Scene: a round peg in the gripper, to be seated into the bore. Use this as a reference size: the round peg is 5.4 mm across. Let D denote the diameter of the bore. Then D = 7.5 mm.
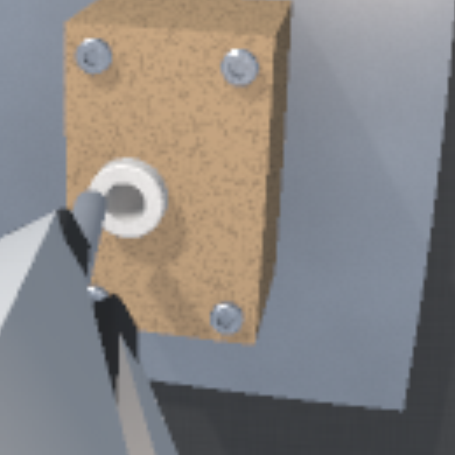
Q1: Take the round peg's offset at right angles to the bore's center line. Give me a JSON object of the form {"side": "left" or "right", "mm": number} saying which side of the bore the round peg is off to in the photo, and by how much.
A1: {"side": "left", "mm": 4.4}
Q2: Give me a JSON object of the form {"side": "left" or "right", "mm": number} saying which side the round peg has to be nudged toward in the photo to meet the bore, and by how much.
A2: {"side": "right", "mm": 4.4}
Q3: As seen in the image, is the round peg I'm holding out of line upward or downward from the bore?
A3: upward
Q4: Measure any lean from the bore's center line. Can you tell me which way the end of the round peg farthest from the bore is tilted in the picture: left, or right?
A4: Right
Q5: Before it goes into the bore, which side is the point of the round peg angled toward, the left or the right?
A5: It's angled toward the left.
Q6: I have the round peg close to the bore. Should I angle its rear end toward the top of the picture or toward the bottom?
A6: Bottom
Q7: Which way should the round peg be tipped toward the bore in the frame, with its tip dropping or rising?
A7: rising
